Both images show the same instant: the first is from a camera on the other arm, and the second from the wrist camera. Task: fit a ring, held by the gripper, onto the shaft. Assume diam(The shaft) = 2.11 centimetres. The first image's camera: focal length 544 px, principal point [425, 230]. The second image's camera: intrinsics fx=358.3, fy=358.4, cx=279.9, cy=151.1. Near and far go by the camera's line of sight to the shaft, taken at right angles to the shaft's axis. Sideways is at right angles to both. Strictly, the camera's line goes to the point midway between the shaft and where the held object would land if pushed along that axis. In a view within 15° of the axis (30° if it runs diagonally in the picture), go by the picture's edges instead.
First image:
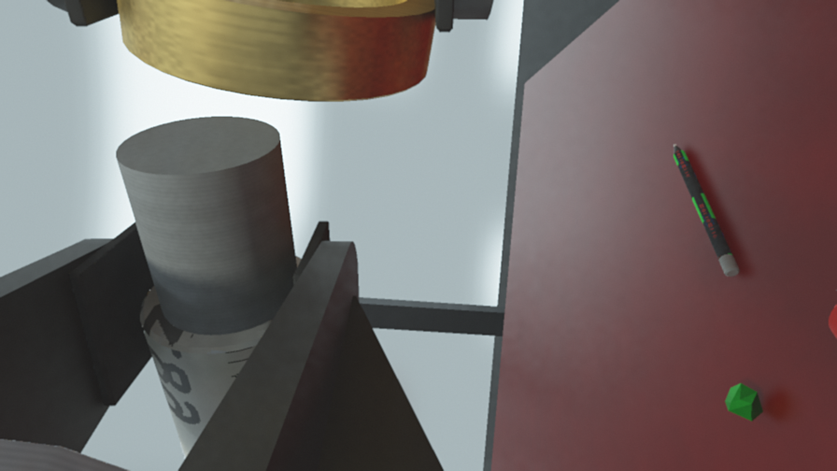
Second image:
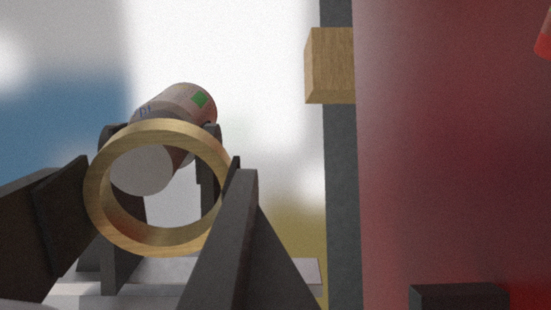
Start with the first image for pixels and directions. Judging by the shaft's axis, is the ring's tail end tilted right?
Yes
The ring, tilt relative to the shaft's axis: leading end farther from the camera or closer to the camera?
Farther
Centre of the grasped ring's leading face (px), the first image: [285, 48]
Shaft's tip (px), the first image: [201, 141]
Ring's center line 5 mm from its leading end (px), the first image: [286, 6]
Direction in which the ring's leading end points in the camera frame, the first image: [-0.17, 0.83, 0.54]
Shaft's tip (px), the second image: [137, 165]
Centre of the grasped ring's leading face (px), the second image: [167, 182]
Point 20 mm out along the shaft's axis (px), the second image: [107, 197]
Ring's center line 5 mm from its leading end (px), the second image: [164, 191]
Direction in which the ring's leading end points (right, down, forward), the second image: [-0.15, -0.39, 0.91]
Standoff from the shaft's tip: 12.5 mm
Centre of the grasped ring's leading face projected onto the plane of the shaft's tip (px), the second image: [179, 163]
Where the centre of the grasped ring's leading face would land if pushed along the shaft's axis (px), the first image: [296, 141]
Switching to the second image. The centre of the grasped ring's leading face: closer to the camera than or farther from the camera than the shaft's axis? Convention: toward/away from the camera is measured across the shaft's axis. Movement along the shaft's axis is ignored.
Closer
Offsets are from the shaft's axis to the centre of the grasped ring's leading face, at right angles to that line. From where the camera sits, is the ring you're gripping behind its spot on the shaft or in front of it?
In front
